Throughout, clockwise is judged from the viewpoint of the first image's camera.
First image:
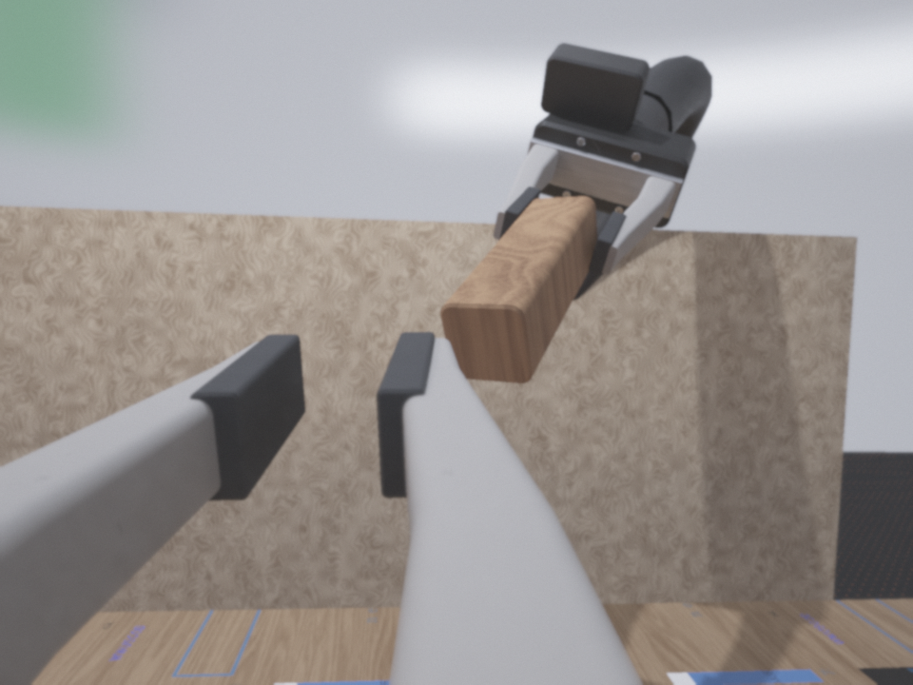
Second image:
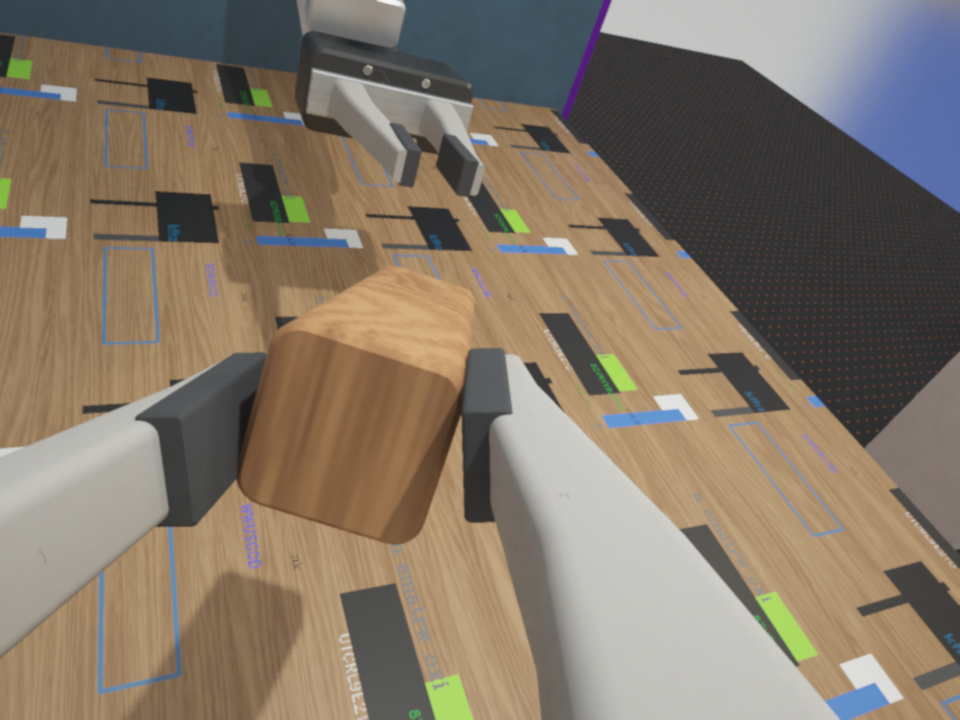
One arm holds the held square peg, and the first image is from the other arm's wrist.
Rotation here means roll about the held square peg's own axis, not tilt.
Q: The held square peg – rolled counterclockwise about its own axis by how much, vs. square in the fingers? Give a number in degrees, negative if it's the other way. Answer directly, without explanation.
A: 19
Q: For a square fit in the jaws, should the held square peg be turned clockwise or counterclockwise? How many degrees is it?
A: 19° clockwise
